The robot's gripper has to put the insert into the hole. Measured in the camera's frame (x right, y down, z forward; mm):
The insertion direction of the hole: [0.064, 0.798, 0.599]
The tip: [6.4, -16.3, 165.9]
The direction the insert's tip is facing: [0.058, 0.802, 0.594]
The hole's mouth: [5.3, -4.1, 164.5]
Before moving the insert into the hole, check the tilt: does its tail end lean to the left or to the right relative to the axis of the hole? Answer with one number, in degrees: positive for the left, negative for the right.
0
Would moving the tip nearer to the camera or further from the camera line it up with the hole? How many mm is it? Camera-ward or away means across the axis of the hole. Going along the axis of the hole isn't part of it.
8 mm nearer
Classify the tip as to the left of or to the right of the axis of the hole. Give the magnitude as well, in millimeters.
2 mm right
